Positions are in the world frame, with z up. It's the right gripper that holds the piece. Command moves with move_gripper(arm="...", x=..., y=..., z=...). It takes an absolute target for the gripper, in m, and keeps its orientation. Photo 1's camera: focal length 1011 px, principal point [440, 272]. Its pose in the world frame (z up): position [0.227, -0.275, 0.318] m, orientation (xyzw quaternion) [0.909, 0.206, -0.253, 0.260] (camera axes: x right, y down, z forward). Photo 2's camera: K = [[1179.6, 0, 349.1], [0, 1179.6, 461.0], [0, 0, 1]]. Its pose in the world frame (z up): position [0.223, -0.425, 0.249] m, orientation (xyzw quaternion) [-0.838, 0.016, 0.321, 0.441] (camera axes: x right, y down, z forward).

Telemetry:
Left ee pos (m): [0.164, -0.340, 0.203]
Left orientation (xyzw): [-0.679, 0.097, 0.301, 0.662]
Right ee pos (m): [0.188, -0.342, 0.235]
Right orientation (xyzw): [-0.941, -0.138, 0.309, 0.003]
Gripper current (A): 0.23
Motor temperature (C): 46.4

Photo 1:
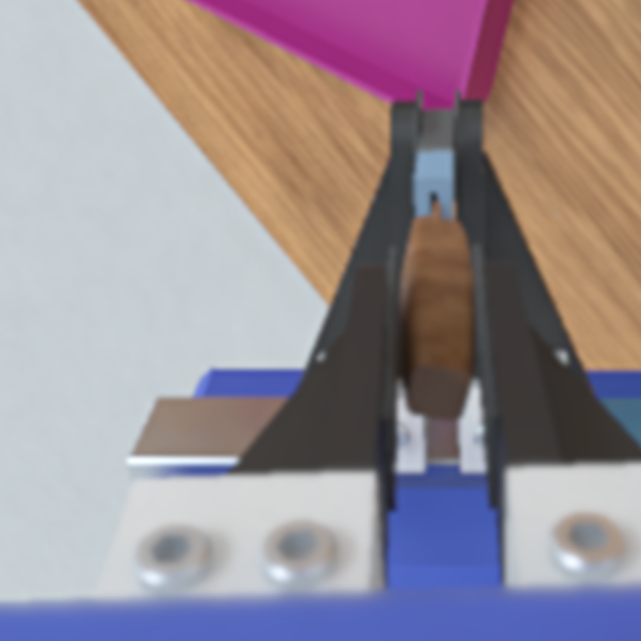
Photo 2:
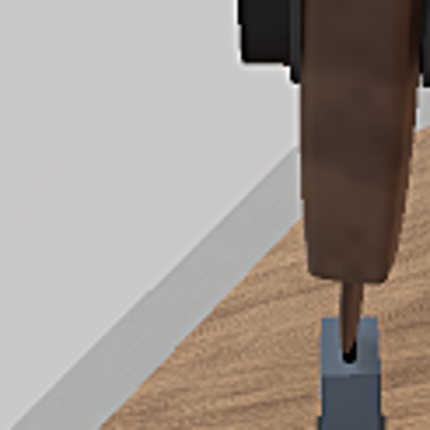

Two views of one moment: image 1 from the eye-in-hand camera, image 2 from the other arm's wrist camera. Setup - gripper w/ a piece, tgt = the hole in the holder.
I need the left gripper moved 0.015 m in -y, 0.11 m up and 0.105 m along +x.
move_gripper(arm="left", x=0.269, y=-0.355, z=0.313)
